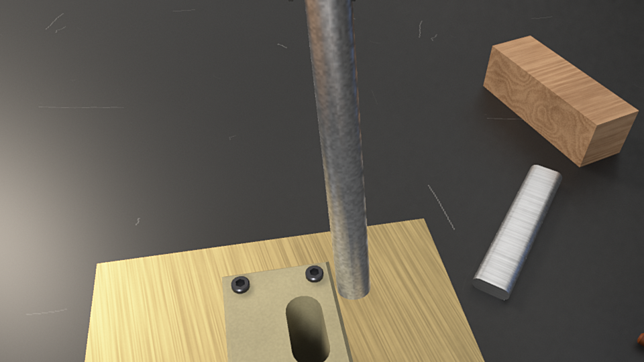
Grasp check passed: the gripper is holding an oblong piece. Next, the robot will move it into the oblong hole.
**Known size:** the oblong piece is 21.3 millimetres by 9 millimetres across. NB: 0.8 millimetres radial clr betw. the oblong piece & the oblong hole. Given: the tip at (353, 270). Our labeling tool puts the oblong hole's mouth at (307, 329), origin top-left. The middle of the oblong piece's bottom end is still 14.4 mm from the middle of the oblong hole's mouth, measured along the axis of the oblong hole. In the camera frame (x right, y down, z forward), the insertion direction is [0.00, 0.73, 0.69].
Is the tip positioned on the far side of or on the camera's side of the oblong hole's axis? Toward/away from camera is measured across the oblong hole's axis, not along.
Far side
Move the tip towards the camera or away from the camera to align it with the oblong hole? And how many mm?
10 mm towards
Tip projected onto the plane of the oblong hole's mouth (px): (351, 301)
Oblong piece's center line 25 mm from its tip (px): (346, 199)
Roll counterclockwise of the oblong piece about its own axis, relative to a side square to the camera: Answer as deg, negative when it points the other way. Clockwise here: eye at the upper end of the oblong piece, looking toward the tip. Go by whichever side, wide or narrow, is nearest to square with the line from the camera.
-1
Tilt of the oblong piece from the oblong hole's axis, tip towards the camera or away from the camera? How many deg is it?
7 deg towards
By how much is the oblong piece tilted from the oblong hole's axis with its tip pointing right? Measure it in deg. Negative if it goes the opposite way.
+6
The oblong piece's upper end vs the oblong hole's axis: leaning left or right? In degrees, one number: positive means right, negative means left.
-6
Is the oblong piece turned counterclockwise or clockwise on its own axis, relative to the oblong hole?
Clockwise
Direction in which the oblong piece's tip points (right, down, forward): [0.09, 0.81, 0.58]
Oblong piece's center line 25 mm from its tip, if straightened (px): (356, 208)
